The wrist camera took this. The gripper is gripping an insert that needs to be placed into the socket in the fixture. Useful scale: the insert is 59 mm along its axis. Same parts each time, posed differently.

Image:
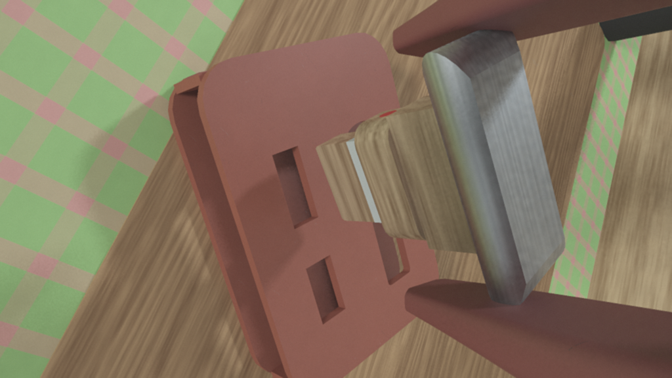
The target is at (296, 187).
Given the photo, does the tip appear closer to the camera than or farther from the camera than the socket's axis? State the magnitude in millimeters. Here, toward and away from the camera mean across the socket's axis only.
6.7 mm farther
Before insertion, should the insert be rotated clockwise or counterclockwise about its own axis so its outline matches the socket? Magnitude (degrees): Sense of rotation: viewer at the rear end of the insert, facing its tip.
5° clockwise
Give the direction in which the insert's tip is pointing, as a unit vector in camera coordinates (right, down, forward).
[-0.64, 0.02, 0.77]

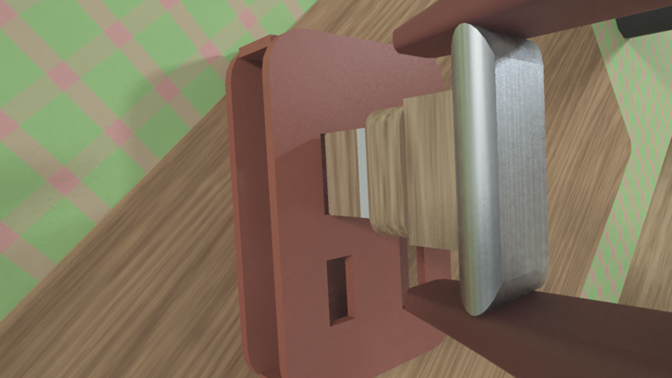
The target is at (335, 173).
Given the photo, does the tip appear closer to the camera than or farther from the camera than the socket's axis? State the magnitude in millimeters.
0.0 mm
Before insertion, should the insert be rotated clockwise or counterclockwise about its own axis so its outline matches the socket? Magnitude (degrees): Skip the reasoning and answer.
0°
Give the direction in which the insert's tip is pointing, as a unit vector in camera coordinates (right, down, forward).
[-0.65, -0.01, 0.76]

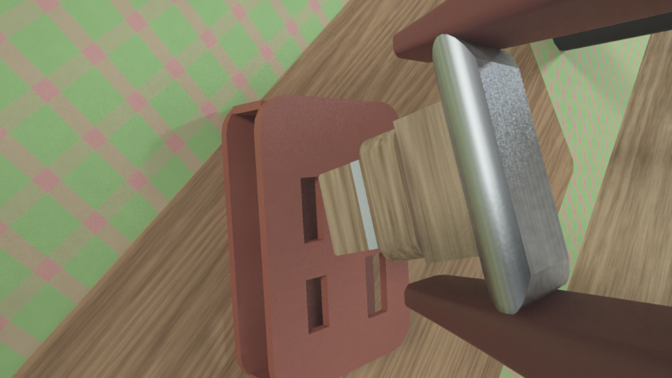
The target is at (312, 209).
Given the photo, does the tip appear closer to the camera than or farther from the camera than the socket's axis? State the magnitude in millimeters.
18.2 mm closer
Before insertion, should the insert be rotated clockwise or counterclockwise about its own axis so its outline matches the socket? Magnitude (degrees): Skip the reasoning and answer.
0°
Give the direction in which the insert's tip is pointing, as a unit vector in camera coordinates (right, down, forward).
[-0.67, 0.22, 0.71]

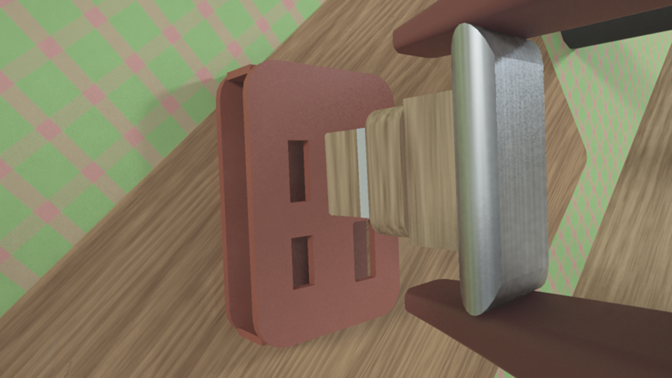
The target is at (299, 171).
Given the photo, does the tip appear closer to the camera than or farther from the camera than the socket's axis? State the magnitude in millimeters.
16.6 mm closer
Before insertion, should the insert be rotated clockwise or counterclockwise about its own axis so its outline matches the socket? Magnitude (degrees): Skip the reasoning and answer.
1° clockwise
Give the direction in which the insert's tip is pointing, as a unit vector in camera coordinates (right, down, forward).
[-0.65, -0.01, 0.76]

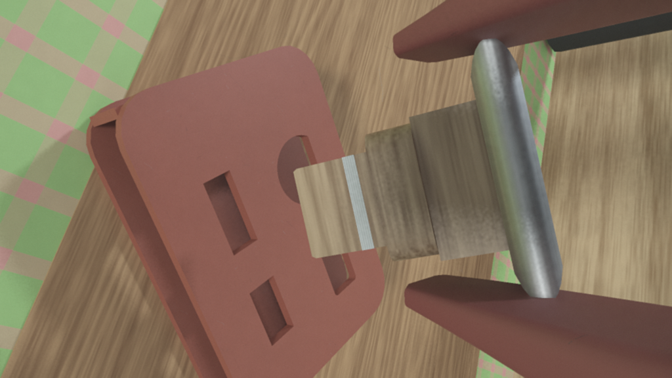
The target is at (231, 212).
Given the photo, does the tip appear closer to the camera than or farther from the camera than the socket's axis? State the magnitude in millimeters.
5.4 mm farther
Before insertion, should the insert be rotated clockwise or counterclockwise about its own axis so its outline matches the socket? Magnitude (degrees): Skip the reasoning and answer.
18° counterclockwise
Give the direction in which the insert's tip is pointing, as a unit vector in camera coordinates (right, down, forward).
[-0.93, 0.21, 0.32]

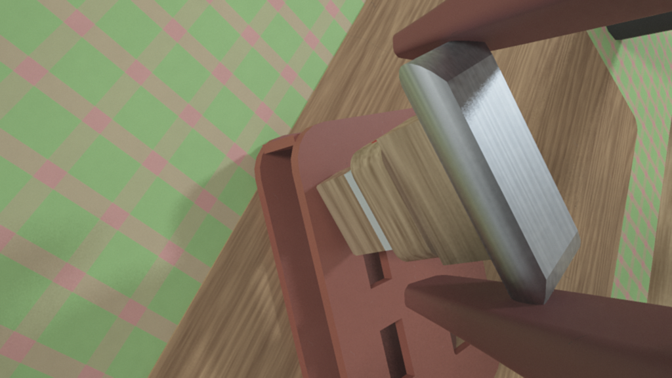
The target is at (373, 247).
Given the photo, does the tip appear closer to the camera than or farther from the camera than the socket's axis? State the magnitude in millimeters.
13.0 mm closer
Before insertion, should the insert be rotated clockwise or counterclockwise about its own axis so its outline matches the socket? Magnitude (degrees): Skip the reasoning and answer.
15° clockwise
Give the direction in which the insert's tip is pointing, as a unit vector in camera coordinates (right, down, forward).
[-0.60, 0.22, 0.77]

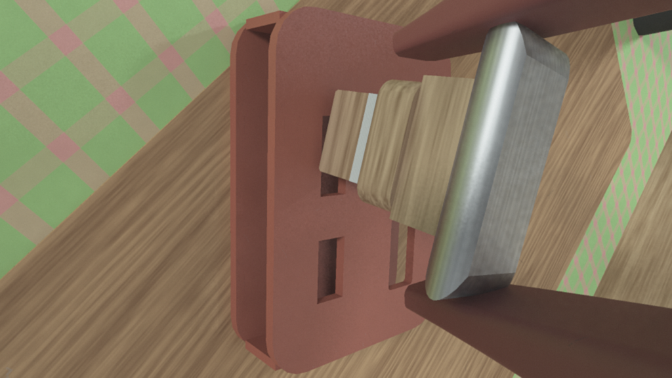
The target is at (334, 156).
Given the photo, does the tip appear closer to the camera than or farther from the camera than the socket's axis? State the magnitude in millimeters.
1.0 mm closer
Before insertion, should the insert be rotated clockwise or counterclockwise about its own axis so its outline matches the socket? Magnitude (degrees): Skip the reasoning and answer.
9° counterclockwise
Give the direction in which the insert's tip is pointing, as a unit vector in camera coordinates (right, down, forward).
[-0.64, -0.23, 0.73]
